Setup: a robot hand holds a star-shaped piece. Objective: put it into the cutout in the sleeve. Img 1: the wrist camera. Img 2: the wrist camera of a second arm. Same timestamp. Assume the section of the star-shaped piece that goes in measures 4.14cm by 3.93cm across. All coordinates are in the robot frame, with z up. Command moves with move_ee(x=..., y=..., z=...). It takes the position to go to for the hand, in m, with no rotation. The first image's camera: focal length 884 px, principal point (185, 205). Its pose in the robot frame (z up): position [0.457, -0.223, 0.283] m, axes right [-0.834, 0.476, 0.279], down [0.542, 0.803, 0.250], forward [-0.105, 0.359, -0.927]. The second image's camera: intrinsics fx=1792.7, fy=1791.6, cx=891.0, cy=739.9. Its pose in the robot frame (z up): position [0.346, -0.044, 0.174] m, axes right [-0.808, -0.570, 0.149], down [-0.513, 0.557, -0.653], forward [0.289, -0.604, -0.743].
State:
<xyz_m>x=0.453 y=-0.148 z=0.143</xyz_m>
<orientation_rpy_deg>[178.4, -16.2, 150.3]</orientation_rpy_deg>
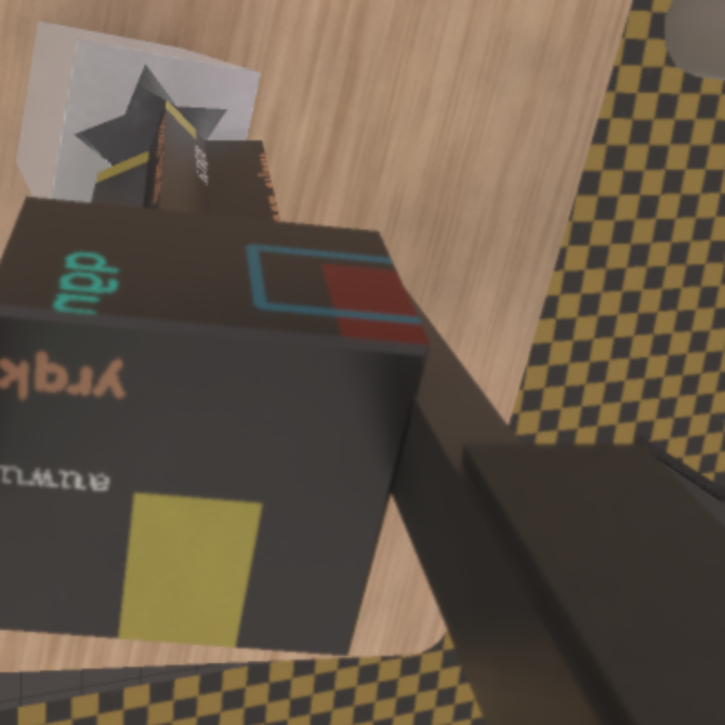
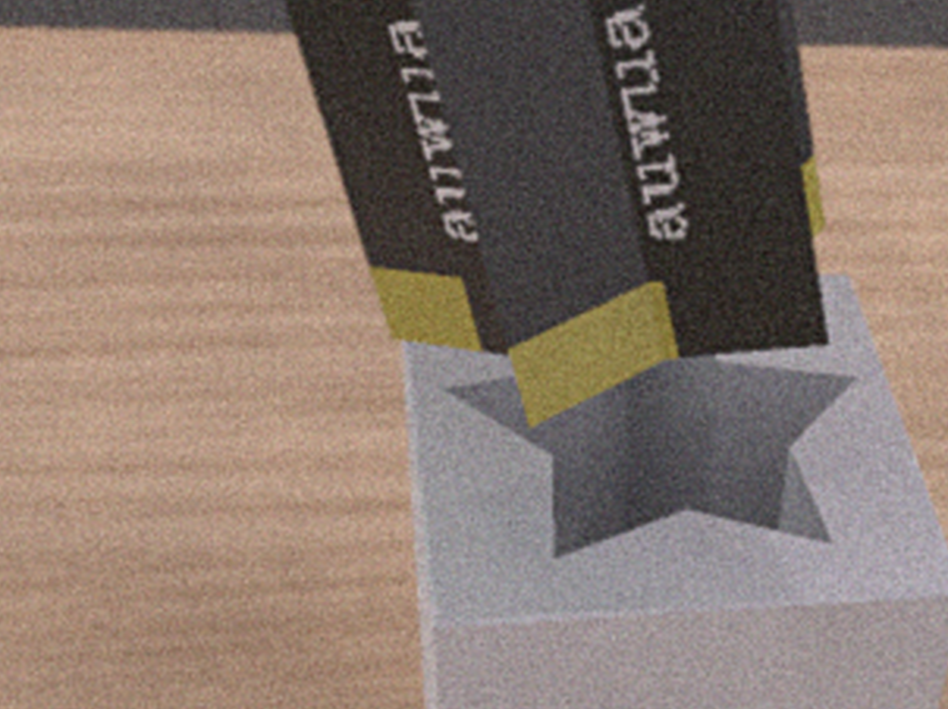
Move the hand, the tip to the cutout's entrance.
move_ee(x=0.453, y=-0.154, z=0.126)
